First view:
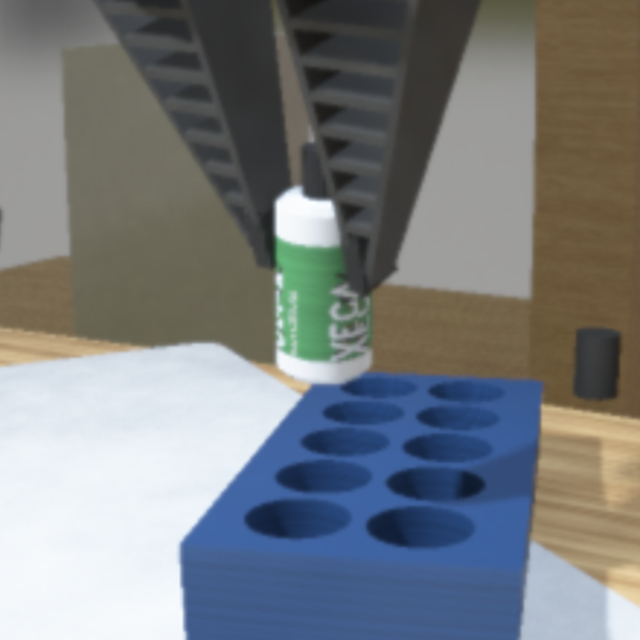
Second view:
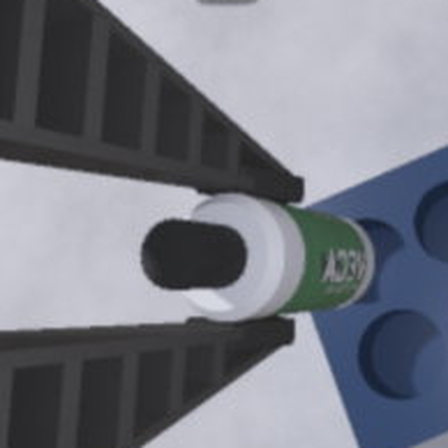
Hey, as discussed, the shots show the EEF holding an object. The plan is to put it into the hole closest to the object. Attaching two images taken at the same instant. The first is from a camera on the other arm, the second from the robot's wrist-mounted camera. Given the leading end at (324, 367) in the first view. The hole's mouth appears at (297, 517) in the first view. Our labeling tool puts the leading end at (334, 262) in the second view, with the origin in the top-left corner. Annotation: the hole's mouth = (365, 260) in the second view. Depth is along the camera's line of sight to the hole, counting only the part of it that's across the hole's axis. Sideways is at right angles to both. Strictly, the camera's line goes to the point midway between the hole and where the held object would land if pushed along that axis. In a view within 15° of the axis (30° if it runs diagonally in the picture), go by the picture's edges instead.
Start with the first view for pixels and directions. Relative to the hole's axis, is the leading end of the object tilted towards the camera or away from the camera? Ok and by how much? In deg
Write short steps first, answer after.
If it were straight, the object would be seen about 75° from end-on
It's seen about 66° from end-on
Its tail end leans 75 - 66 = 9° towards the camera, so its leading end points away from the camera
So: 9 deg away
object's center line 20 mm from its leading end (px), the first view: (324, 294)
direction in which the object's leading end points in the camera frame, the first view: [-0.01, 0.88, 0.47]
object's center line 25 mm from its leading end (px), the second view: (281, 259)
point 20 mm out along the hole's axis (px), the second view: (346, 251)
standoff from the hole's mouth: 41.0 mm
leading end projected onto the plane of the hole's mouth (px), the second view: (376, 279)
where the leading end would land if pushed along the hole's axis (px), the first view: (325, 518)
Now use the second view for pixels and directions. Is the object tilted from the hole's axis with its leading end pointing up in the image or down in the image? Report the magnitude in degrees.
9 deg up
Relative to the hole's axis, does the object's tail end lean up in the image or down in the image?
down
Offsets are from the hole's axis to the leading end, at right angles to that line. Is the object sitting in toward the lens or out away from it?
in
